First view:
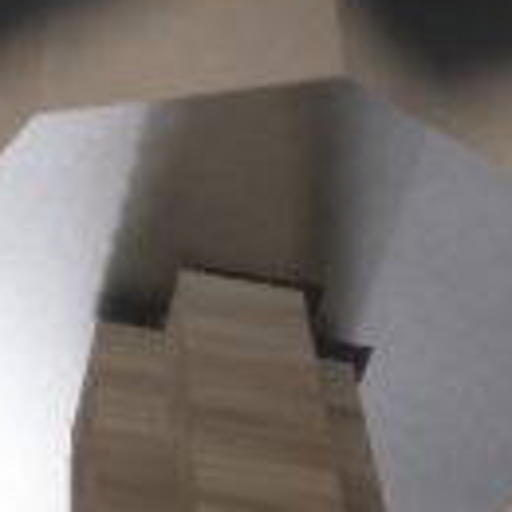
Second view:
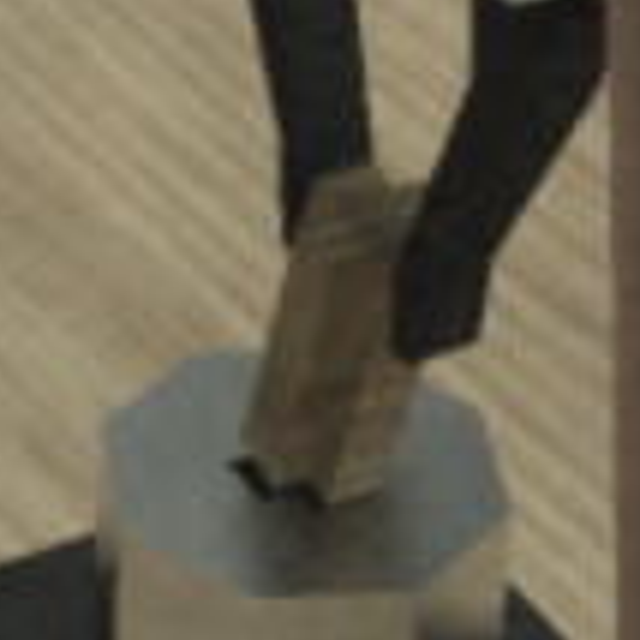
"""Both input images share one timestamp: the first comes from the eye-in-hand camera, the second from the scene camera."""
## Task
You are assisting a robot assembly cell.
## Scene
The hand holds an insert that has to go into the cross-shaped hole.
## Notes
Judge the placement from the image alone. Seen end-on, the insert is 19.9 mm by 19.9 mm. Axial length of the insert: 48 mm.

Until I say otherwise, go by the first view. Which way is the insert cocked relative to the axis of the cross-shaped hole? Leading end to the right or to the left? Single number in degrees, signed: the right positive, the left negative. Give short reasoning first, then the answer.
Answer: Leading end at [211, 392]
10 mm back along its center line: [220, 482]
If it were straight, that would be at [211, 509]
The difference has a component of 8.5 px to the right
At about 14.11 px/mm, that's 8.5 / 14.11 = 0.6 mm
Its back end leans asin(0.6 / 10) = 3° that way, so its leading end points to the left
Answer: -3
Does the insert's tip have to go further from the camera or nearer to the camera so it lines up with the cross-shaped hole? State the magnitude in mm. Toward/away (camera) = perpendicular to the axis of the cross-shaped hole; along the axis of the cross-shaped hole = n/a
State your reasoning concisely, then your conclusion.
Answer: The first view: leading end at [211, 392], cross-shaped hole at [232, 369]
The second view: leading end at [317, 445], cross-shaped hole at [306, 462]
Let g be the gap along the axis, d the offset away from the first view's camera, and s the offset to the right in the first view
s ≈ -1.6 mm
In the first view it looks 1.5 mm out along the axis: 0.75 g + 0.66 d = 1.5
In the second view it looks 1.4 mm across the axis (right is positive): -0.75 d - 0.67 s = 1.4
Solving: g = 2.4 mm, d = -0.4 mm
Answer: Further, 0.4 mm
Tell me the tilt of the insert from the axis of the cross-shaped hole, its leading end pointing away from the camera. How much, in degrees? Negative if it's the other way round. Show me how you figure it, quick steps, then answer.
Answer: If it were straight, the insert would be seen about 49° from end-on
It's seen about 36° from end-on
Its back end leans 49 - 36 = 13° nearer to the camera, so its leading end points further from the camera
Answer: 13
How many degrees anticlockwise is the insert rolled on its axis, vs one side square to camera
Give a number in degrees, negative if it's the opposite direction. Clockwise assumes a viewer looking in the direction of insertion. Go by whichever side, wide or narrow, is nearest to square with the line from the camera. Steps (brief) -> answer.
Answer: Across its leading end, its midline runs from [92, 372] to [329, 411]
Square to the camera, that would run from [90, 405] to [332, 378]
So it's rolled about 18° clockwise
Answer: -18
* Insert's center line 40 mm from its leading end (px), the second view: [372, 256]
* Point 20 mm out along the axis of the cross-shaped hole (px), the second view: [314, 347]
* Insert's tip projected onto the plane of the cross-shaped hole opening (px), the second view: [316, 459]
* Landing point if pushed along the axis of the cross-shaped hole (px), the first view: [211, 366]
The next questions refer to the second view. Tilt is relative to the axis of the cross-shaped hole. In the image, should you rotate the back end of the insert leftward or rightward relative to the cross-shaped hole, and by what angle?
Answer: Leftward, 8°
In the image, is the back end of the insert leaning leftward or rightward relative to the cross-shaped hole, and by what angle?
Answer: Rightward, 8°
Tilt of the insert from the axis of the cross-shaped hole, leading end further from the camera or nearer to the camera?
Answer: Further
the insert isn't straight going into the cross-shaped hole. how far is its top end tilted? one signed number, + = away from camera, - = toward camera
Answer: -12°
